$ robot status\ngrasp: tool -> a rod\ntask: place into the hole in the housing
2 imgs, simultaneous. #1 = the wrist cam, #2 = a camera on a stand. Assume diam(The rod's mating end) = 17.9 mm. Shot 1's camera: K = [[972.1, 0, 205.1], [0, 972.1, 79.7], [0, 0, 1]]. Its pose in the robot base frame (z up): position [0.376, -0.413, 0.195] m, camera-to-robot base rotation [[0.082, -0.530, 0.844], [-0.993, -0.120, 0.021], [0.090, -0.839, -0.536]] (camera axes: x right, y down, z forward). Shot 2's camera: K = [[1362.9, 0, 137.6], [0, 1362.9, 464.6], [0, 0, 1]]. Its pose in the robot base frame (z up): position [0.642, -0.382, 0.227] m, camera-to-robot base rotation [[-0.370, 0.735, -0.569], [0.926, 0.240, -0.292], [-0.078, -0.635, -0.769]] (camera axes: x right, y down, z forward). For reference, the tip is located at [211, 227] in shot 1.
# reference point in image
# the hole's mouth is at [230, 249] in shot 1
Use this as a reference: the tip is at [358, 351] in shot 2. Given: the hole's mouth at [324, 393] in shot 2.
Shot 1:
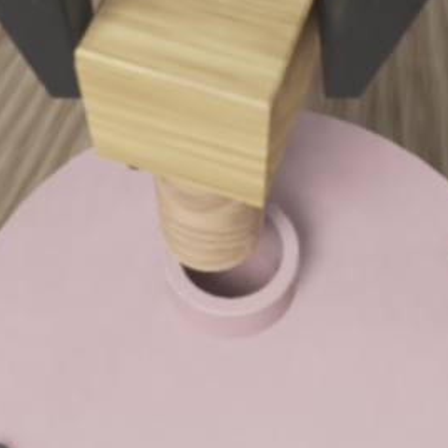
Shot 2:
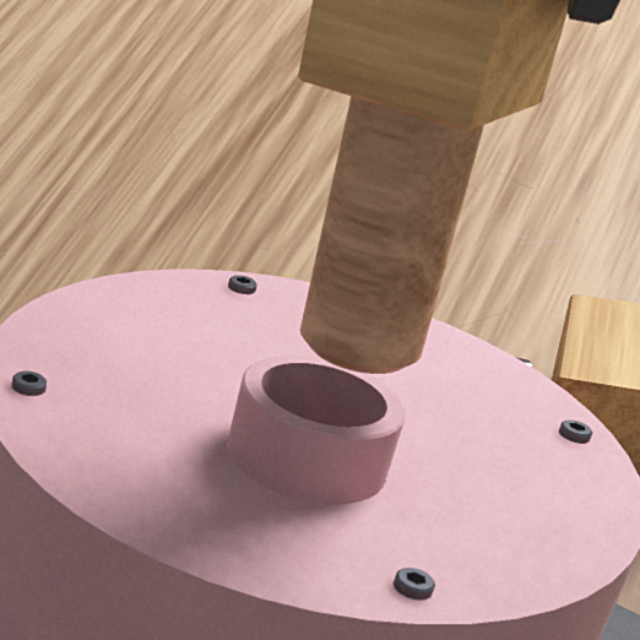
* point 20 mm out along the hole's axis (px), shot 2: [358, 270]
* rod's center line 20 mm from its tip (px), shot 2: [389, 221]
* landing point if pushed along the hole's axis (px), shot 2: [344, 400]
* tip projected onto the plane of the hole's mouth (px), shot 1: [213, 247]
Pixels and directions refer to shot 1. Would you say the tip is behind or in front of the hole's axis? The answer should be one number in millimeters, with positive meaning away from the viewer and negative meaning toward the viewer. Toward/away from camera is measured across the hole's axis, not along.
1
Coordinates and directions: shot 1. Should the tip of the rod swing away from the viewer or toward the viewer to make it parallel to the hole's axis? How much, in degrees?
1 degree toward
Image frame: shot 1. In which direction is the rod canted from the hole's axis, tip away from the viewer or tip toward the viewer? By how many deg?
1 degree away
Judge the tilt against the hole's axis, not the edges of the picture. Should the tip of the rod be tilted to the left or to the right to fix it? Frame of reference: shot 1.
The tip should be tilted to the right.
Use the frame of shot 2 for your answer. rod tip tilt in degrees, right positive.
2
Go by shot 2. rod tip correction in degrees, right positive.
-2
